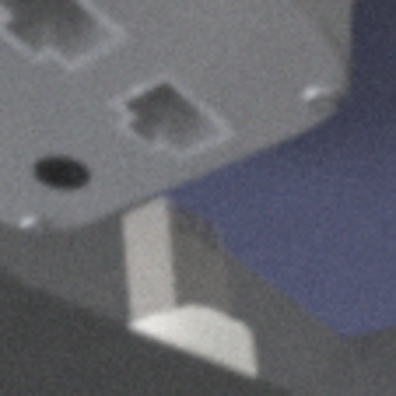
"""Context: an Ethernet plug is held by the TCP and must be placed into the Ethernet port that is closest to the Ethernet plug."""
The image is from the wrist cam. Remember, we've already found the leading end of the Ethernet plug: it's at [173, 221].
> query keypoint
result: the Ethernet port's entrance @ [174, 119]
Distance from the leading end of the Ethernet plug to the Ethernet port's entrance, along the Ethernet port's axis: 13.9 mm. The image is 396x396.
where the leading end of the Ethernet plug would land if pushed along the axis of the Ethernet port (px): [179, 124]
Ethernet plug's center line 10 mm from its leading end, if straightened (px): [169, 295]

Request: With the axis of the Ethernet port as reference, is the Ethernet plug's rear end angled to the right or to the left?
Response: right

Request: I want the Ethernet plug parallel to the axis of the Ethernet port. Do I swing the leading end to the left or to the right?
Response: right
